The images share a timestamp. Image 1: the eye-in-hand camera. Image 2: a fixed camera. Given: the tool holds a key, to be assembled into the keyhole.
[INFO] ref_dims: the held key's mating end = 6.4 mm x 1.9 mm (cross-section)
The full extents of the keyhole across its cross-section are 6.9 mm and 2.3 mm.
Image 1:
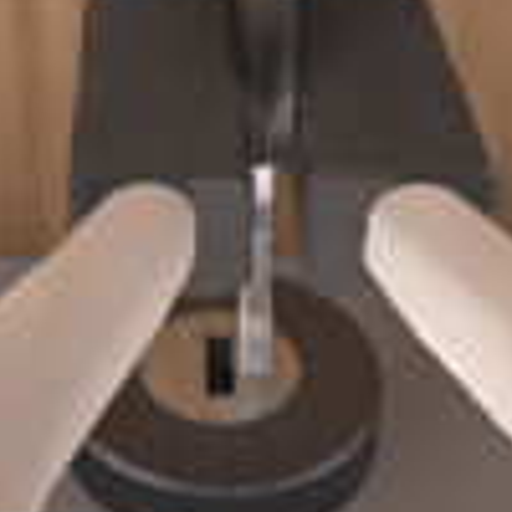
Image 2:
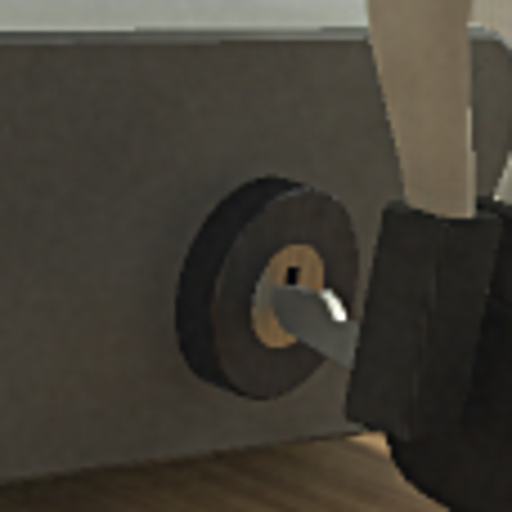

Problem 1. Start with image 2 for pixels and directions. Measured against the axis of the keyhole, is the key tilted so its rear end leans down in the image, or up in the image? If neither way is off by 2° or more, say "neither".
down
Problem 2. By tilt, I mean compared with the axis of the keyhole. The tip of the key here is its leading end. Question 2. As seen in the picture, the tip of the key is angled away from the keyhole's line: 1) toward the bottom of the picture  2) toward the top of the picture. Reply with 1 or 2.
2
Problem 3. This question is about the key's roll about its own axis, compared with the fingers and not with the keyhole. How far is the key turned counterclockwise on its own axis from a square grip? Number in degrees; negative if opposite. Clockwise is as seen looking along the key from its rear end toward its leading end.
0
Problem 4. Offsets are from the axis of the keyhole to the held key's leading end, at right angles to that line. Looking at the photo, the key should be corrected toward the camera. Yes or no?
No
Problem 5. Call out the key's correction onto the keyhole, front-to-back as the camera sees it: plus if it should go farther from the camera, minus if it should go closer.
+3 mm
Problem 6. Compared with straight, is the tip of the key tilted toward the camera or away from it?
The tip is tilted 4° toward the camera.
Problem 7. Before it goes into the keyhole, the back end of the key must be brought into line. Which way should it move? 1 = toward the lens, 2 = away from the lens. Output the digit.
1
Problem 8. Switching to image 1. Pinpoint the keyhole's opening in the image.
(219, 365)
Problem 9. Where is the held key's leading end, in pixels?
(254, 367)
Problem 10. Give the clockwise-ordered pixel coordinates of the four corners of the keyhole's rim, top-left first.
(203, 335), (232, 335), (236, 396), (205, 396)
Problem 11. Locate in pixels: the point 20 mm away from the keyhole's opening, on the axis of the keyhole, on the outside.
(226, 155)
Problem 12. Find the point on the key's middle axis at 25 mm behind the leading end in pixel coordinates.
(256, 70)
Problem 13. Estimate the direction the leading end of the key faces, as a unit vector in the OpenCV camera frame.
[0.02, 0.94, 0.35]
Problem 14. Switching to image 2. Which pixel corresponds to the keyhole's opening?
(288, 295)
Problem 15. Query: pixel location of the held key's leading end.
(276, 293)
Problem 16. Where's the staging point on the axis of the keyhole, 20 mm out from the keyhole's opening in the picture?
(423, 342)
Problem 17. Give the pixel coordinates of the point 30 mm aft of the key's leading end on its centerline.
(475, 404)
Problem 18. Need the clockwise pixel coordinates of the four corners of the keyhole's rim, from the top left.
(286, 267), (300, 266), (289, 323), (276, 324)
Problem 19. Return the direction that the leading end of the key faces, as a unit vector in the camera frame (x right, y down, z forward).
[-0.65, -0.45, 0.61]
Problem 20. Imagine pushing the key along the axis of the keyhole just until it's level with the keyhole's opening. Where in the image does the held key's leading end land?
(274, 292)
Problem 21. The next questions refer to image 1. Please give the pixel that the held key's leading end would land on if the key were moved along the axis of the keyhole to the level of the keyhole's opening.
(253, 370)
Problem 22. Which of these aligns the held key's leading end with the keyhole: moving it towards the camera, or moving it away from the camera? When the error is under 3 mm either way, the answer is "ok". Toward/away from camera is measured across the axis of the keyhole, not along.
ok
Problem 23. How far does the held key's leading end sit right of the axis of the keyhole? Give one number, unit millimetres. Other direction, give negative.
3
